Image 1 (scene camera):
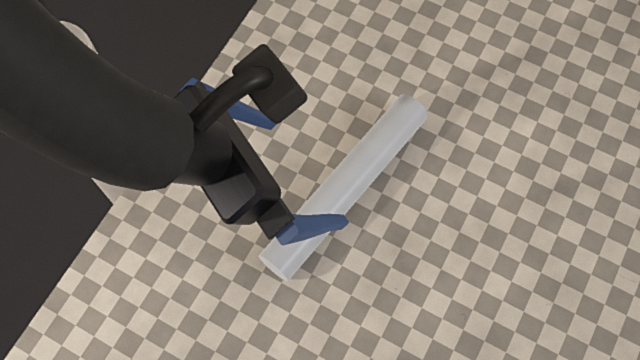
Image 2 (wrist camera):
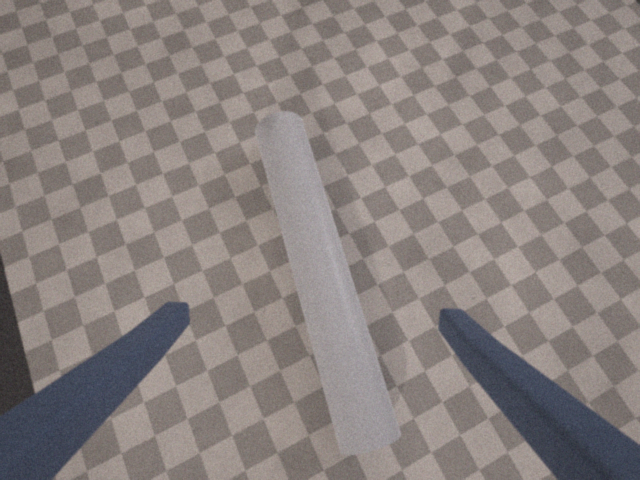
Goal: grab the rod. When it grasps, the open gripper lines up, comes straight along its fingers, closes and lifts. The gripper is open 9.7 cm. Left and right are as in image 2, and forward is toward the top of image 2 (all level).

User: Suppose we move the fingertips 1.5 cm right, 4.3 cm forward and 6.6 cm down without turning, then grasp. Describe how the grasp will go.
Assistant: It slips out as the fingers close.

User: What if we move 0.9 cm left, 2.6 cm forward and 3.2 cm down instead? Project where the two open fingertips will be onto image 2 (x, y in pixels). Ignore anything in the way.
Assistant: [197, 268] and [393, 273]

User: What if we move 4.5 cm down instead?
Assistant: [218, 324] and [409, 329]

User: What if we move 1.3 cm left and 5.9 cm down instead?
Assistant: [200, 326] and [379, 330]

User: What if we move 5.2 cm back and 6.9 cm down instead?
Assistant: [221, 429] and [405, 433]
